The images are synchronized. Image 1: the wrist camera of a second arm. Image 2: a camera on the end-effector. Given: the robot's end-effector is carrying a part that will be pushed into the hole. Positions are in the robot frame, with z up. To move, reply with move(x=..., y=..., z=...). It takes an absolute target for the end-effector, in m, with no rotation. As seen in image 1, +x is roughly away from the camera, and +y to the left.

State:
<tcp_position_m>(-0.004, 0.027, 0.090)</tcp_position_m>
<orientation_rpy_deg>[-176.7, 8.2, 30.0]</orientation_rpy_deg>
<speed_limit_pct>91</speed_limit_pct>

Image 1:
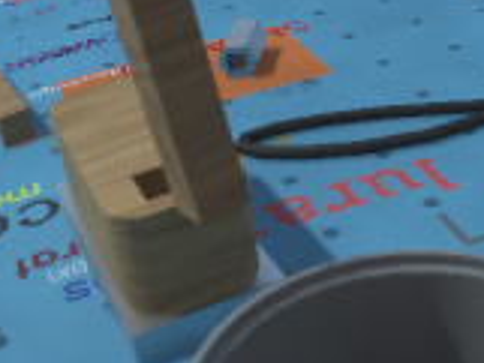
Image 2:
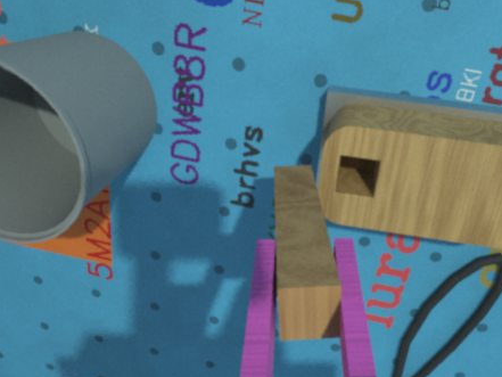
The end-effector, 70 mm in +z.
move(x=-0.004, y=0.027, z=0.160)
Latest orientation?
[-176.7, 8.2, 30.0]
